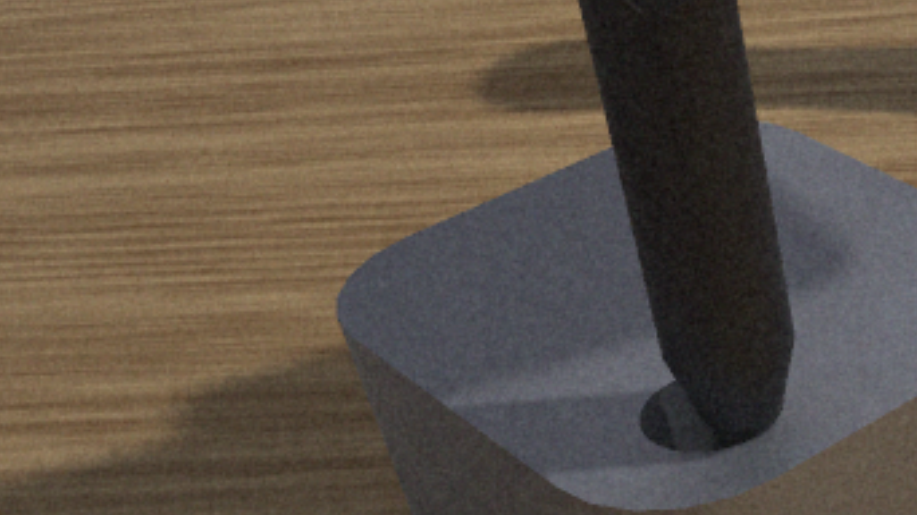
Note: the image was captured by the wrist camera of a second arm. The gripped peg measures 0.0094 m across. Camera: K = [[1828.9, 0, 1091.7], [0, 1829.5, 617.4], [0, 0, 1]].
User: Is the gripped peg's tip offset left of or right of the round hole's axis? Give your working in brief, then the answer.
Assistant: Lower end at (741, 406), round hole at (711, 409)
Gap along the axis ≈ 1.2 mm
Pushed straight in, it lands at (744, 419)
Its miss has a component of 29.4 px right
Scale that way ≈ 13.77 px/mm
Offset = 29.4 / 13.77 = 2.1 mm
Answer: Right
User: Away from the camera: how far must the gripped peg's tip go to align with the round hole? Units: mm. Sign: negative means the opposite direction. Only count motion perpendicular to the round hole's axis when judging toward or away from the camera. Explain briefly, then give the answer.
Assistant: Lower end at (741, 406), round hole at (711, 409)
Gap along the axis ≈ 1.2 mm
Pushed straight in, it lands at (744, 419)
Its miss has a component of 16.6 px toward the camera
Scale that way ≈ 7.59 px/mm
Offset = 16.6 / 7.59 = 2.2 mm
Answer: 2.2
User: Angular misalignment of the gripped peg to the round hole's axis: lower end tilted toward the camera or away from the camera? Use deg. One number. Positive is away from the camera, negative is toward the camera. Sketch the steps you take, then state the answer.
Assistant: Lower end at (741, 406)
20 mm back along its center line: (691, 160)
If it were straight, that would be at (686, 155)
The difference has a component of 5.4 px toward the camera
At about 6.96 px/mm, that's 5.4 / 6.96 = 0.8 mm
Its tail end leans asin(0.8 / 20) = 2° that way, so its lower end points away from the camera
Answer: 2
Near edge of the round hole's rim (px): (720, 449)
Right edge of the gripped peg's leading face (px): (782, 399)
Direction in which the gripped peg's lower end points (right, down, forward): [0.03, 0.73, 0.69]
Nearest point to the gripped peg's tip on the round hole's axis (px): (708, 396)
